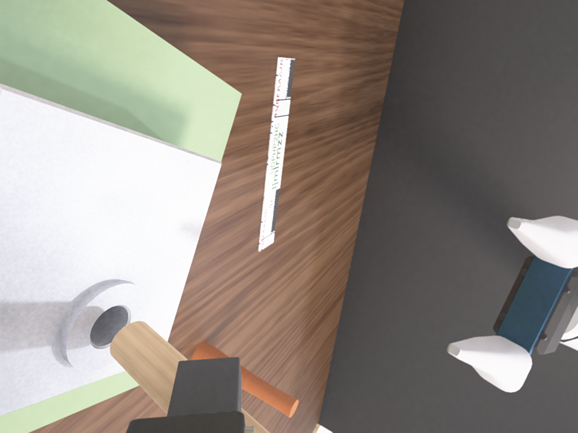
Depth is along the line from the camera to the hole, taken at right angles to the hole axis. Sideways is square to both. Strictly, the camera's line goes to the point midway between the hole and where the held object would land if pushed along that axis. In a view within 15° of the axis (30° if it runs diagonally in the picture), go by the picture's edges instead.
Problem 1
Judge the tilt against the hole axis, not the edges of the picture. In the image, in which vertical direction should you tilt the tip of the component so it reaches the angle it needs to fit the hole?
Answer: Down
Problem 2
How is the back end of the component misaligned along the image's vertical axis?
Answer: Tilted down
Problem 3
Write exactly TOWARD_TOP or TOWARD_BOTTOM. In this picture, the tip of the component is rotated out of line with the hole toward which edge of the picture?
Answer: TOWARD_TOP
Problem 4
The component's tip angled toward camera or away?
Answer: away
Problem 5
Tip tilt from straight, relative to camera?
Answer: 3° away from the camera.
